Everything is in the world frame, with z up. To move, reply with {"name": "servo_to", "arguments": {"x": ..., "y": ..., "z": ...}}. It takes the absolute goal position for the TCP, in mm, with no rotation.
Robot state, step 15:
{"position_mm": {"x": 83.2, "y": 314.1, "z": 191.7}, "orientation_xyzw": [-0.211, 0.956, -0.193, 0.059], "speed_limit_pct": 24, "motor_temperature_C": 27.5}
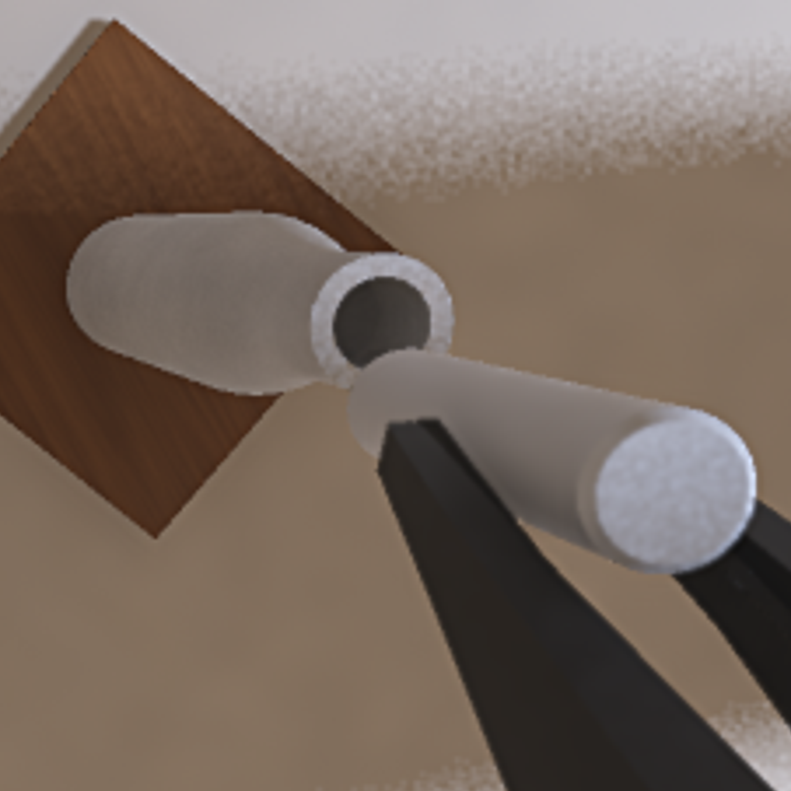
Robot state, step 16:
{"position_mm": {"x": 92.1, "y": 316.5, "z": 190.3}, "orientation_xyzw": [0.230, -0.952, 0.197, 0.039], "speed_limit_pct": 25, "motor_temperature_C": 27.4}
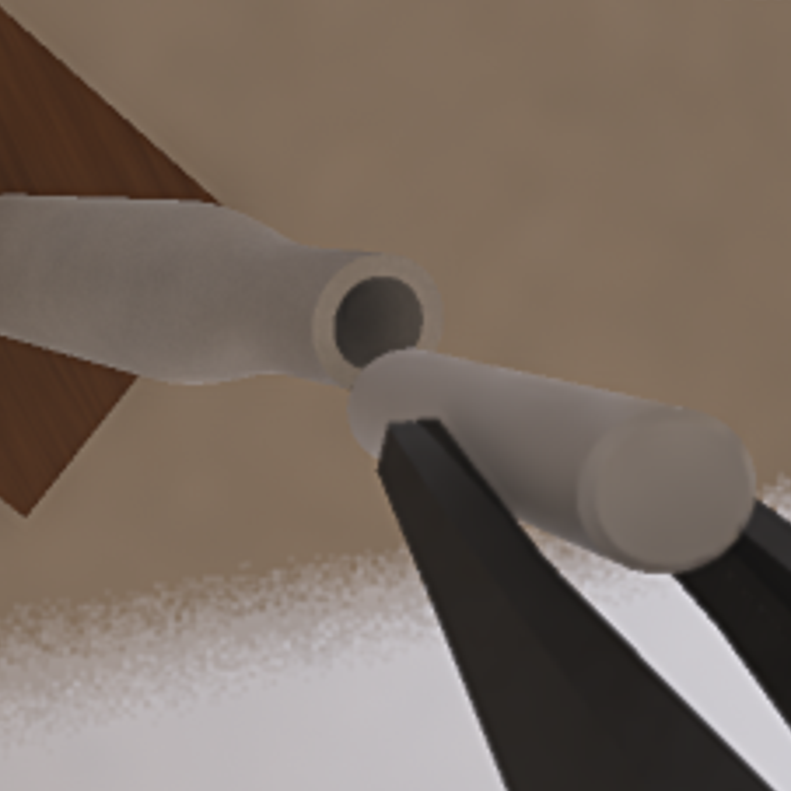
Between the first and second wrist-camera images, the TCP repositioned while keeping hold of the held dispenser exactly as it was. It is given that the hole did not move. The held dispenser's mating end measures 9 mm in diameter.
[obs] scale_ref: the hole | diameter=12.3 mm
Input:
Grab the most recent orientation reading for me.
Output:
[0.230, -0.952, 0.197, 0.039]

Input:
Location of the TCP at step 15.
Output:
{"x": 83.2, "y": 314.1, "z": 191.7}
